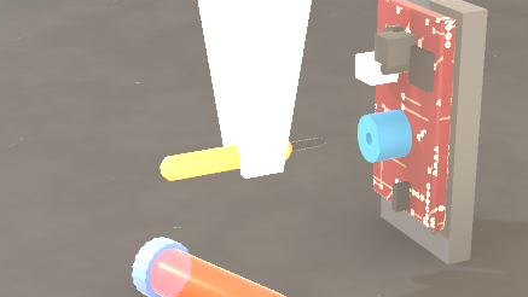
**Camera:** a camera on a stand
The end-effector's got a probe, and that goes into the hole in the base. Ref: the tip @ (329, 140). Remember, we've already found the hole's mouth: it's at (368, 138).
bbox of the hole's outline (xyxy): [365, 132, 371, 145]
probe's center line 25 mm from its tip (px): (248, 154)
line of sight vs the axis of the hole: 63 degrees
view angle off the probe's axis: 61 degrees
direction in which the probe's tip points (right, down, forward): [0.90, -0.21, 0.37]
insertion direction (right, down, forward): [0.92, -0.21, 0.32]
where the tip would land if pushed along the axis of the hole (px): (359, 134)

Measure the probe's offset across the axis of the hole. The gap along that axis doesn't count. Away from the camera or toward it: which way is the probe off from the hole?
away

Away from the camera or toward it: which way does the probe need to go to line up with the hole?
toward

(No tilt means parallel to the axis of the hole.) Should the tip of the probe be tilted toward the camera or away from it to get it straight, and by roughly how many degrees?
Toward the camera, 3°
